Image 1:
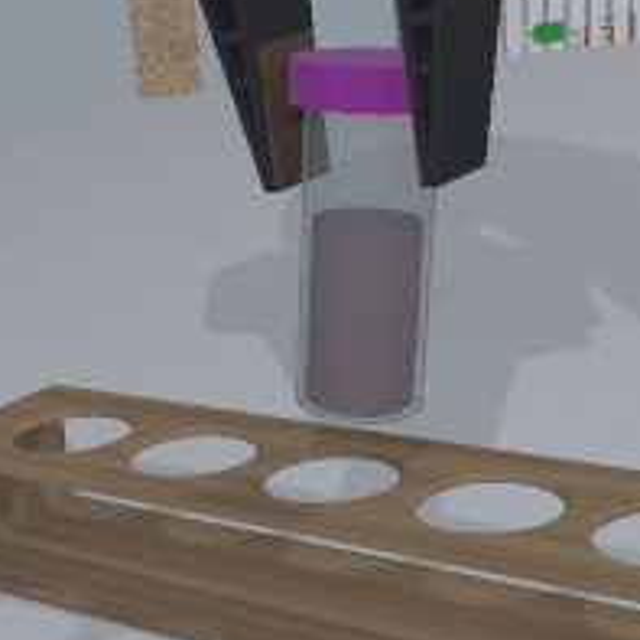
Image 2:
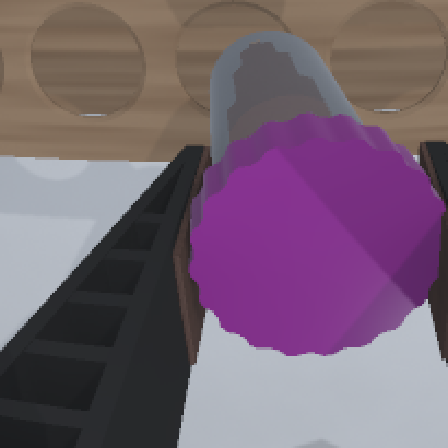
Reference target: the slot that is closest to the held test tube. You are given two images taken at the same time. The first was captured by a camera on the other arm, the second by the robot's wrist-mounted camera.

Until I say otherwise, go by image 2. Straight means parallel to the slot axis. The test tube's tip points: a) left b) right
a
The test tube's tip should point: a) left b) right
b
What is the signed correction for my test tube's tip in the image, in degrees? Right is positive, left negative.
5°
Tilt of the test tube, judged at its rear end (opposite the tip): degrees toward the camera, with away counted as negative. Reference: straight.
4°
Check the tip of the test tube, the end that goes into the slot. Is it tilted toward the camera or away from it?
Away from it
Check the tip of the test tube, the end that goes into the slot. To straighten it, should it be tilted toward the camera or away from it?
Toward the camera
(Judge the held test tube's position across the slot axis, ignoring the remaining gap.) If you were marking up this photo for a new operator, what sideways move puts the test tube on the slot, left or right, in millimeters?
Left, 8 mm
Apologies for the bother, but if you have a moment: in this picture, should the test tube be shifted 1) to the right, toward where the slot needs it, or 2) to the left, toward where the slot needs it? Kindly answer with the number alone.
2
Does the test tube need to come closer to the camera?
No.
